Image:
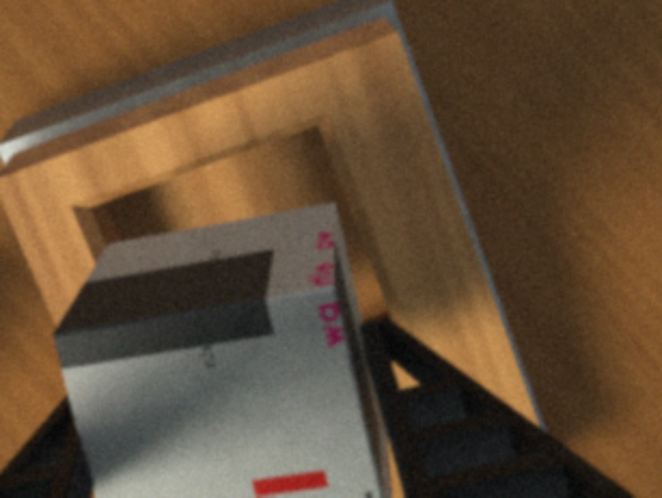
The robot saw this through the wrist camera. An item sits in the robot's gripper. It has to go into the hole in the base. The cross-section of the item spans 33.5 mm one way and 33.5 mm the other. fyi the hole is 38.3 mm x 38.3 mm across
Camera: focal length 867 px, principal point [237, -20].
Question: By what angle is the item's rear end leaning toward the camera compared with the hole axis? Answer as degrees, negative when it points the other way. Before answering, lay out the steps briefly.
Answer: Leading end at [246, 331]
20 mm back along its center line: [229, 416]
If it were straight, that would be at [247, 420]
The difference has a component of 3.2 px toward the camera
At about 7.55 px/mm, that's 3.2 / 7.55 = 0.4 mm
Its rear end leans asin(0.4 / 20) = 1° that way, so its leading end points away from the camera
Final answer: 1
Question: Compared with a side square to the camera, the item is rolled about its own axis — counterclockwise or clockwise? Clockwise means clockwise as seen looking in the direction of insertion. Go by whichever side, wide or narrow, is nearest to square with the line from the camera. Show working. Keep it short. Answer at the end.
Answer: Across its leading end, its midline runs from [136, 349] to [360, 312]
Square to the camera, that would run from [135, 305] to [361, 358]
So it's rolled about 24° counterclockwise
Final answer: counterclockwise
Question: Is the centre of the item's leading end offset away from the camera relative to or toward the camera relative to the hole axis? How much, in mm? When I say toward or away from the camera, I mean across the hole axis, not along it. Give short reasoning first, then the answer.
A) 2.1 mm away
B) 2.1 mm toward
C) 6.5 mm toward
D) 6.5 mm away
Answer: Leading end at [246, 331], hole at [246, 280]
Gap along the axis ≈ 11.1 mm
Pushed straight in, it lands at [246, 293]
Its miss has a component of 12.8 px away from the camera
Scale that way ≈ 5.99 px/mm
Offset = 12.8 / 5.99 = 2.1 mm
Final answer: A
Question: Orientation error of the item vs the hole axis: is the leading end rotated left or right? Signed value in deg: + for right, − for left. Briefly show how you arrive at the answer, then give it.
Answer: Leading end at [246, 331]
20 mm back along its center line: [229, 416]
If it were straight, that would be at [247, 420]
The difference has a component of 18.0 px left
At about 8.21 px/mm, that's 18.0 / 8.21 = 2.2 mm
Its rear end leans asin(2.2 / 20) = 6° that way, so its leading end points right
Final answer: 6
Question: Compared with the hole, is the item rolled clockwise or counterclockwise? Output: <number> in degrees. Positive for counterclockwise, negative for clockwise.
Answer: -7
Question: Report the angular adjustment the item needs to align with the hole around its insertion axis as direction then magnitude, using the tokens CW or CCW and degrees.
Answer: CCW 7
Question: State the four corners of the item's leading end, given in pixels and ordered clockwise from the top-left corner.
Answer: [109, 242], [335, 201], [386, 421], [163, 454]
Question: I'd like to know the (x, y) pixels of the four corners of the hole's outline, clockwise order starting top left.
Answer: [87, 212], [319, 128], [402, 347], [176, 425]
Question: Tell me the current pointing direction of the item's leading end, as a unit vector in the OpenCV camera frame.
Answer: [0.12, -0.12, 0.99]
